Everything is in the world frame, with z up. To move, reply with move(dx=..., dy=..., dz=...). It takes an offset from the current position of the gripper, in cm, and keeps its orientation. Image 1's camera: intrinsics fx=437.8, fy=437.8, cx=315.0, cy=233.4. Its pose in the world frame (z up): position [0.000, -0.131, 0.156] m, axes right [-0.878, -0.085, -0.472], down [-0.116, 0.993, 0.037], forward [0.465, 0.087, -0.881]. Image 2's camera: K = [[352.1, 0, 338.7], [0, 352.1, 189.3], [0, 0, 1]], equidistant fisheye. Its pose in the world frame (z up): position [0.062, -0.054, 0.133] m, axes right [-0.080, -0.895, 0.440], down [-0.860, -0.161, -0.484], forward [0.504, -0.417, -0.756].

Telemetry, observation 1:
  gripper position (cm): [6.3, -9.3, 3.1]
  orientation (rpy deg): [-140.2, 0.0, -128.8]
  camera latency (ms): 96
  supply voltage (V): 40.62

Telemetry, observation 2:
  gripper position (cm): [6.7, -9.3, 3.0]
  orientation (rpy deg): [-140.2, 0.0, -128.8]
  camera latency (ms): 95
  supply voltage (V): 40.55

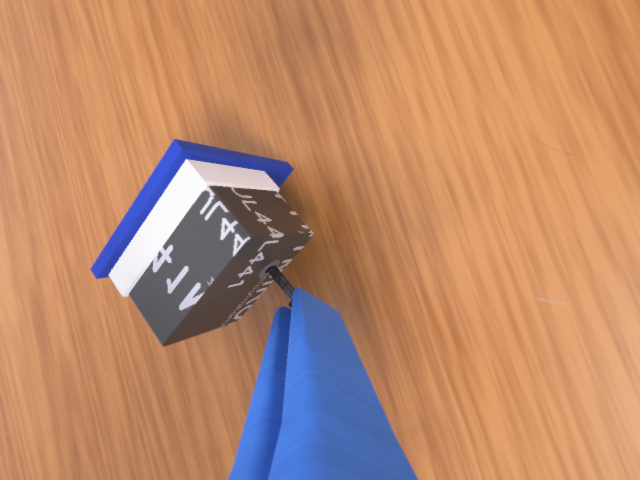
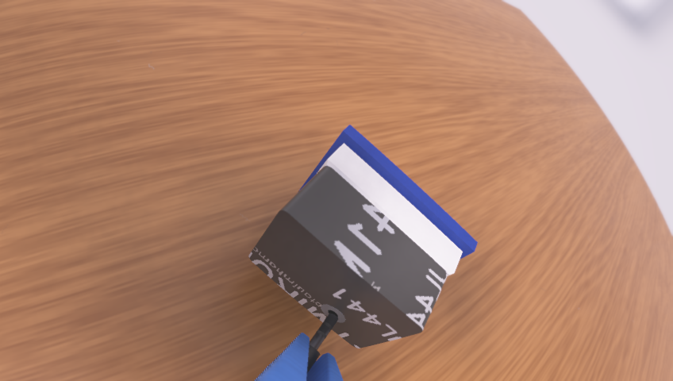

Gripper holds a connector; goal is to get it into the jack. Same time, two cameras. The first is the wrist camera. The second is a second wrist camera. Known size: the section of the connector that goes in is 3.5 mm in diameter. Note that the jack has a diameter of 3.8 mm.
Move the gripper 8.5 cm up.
move(dx=0.0, dy=0.0, dz=8.5)
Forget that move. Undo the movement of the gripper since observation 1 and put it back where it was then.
move(dx=-0.4, dy=0.0, dz=0.1)
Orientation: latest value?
[-140.2, 0.0, -128.8]
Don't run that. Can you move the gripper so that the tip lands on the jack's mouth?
move(dx=0.1, dy=0.1, dz=0.0)
